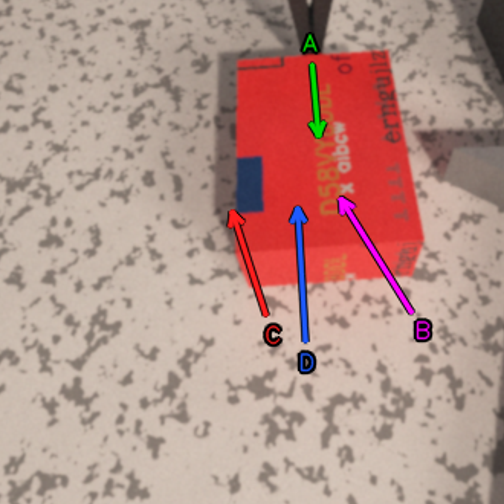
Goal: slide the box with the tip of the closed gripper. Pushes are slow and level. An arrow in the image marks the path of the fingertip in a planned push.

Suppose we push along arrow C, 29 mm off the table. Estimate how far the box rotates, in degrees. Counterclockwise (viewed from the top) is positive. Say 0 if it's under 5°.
-23
